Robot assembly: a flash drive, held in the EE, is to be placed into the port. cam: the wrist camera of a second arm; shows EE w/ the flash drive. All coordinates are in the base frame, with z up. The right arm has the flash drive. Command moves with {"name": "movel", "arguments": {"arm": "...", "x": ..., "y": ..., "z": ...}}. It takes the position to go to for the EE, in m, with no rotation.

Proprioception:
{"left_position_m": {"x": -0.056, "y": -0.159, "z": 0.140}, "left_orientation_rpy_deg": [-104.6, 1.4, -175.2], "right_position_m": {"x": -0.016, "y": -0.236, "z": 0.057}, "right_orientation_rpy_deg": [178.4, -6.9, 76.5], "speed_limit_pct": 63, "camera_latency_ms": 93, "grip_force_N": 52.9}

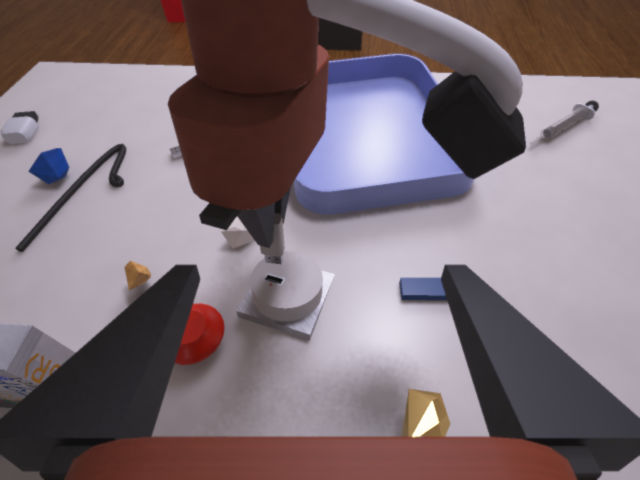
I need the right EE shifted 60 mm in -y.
{"name": "movel", "arguments": {"arm": "right", "x": -0.016, "y": -0.296, "z": 0.057}}
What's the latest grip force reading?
52.9 N
